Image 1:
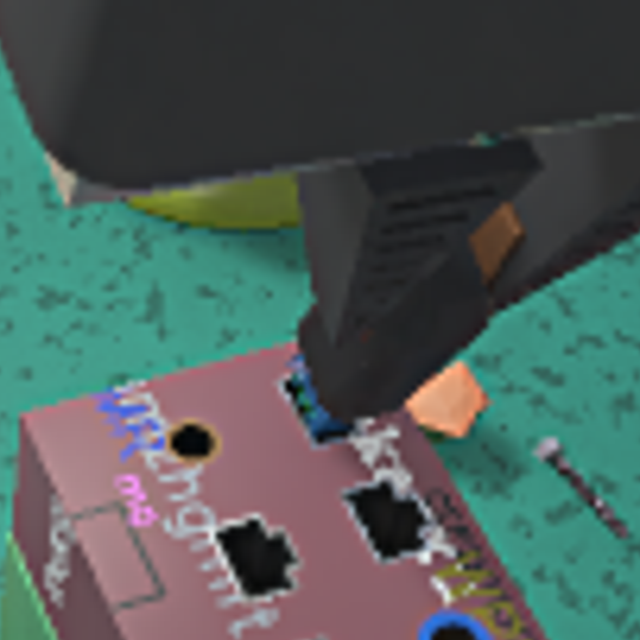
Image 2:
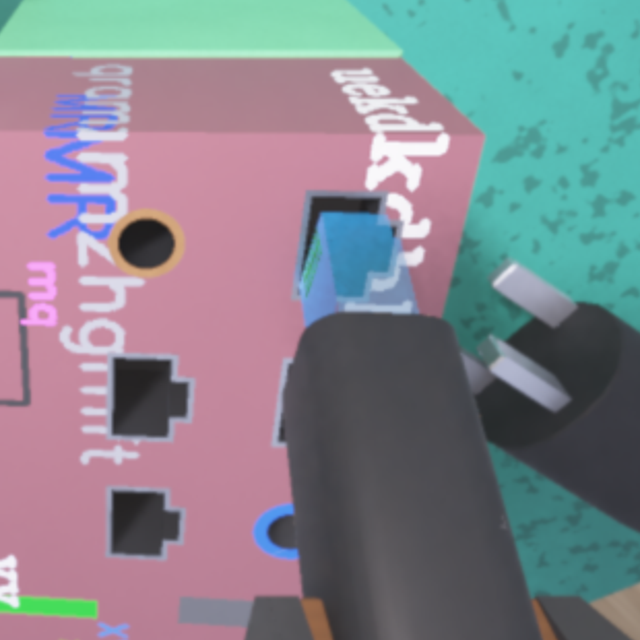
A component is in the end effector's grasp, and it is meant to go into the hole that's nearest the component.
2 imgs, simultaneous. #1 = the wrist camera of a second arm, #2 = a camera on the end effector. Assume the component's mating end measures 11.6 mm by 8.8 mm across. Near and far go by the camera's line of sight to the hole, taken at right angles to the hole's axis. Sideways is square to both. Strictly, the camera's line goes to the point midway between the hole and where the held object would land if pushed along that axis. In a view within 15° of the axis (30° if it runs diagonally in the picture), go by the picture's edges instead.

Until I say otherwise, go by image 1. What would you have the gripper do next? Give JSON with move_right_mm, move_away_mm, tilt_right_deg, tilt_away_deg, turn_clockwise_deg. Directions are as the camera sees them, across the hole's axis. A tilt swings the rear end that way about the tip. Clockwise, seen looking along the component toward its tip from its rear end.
{"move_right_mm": 0.6, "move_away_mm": -0.5, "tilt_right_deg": -12, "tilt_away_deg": 17, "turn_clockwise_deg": -2}
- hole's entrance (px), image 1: (320, 407)
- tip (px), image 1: (319, 395)
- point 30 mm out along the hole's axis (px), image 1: (355, 278)
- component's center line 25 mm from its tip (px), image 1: (372, 340)
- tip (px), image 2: (340, 250)
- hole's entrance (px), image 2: (338, 248)
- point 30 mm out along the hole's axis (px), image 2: (414, 418)
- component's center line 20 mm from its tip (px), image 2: (370, 409)
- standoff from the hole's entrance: 2.1 mm
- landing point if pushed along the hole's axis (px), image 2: (336, 241)
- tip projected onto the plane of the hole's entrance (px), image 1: (317, 404)

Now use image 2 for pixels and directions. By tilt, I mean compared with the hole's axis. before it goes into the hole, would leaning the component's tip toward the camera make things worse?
yes

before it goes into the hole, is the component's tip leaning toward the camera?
yes
